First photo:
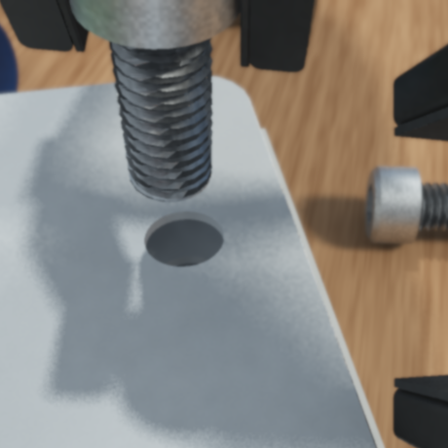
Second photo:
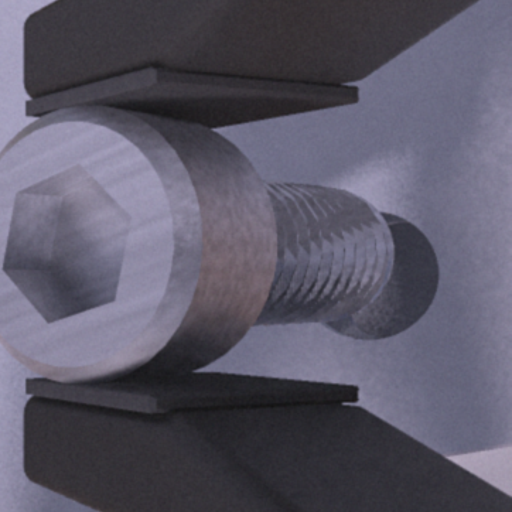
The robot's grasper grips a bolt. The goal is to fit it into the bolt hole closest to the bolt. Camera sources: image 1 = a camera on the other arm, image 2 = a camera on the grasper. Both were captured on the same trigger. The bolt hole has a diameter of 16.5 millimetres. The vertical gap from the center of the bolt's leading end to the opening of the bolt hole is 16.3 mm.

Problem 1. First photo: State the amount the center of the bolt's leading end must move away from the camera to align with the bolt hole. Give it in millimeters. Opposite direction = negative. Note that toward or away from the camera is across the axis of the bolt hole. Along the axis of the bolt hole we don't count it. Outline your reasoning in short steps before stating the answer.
The first photo: tip at (171, 173), bolt hole at (184, 238)
The second photo: tip at (326, 254), bolt hole at (366, 275)
Let g be the gap along the axis, d the offset away from the first photo's camera, and s the offset to the right in the first photo
s ≈ -1.3 mm
In the first photo it looks 12.3 mm out along the axis: 0.72 g + 0.69 d = 12.3
In the second photo it looks 4.6 mm out along the axis: 0.29 g - 0.87 d - 0.4 s = 4.6
Solving: g = 16.4 mm, d = 0.8 mm
=> -0.8
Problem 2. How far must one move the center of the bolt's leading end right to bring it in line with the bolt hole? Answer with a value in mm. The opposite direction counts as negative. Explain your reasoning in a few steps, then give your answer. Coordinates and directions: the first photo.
Tip at (171, 173), bolt hole at (184, 238)
Gap along the axis ≈ 16.3 mm
Pushed straight in, it lands at (177, 235)
Its miss has a component of 6.1 px left
Scale that way ≈ 4.86 px/mm
Offset = 6.1 / 4.86 = 1.3 mm
=> 1.3
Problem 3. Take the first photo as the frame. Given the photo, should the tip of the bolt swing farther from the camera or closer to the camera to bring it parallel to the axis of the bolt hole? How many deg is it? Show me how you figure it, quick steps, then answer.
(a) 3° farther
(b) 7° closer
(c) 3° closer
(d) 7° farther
If it were straight, the bolt would be seen about 52° from end-on
It's seen about 45° from end-on
Its back end leans 52 - 45 = 7° closer to the camera, so its tip points farther from the camera
=> b
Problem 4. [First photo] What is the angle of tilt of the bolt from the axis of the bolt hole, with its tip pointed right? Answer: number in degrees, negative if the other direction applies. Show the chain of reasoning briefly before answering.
Tip at (171, 173)
30 mm back along its center line: (160, 33)
If it were straight, that would be at (153, 20)
The difference has a component of 5.0 px right
At about 6.54 px/mm, that's 5.0 / 6.54 = 0.8 mm
Its back end leans asin(0.8 / 30) = 2° that way, so its tip points left
=> -2
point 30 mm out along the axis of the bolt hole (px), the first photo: (171, 112)
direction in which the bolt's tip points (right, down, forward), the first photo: [-0.05, 0.58, 0.81]
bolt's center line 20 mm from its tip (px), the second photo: (237, 251)
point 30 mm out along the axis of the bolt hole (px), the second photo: (276, 258)
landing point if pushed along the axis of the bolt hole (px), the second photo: (370, 264)
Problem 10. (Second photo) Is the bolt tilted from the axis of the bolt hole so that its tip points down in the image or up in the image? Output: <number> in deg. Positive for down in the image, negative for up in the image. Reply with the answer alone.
-4
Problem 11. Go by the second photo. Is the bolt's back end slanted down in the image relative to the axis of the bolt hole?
yes
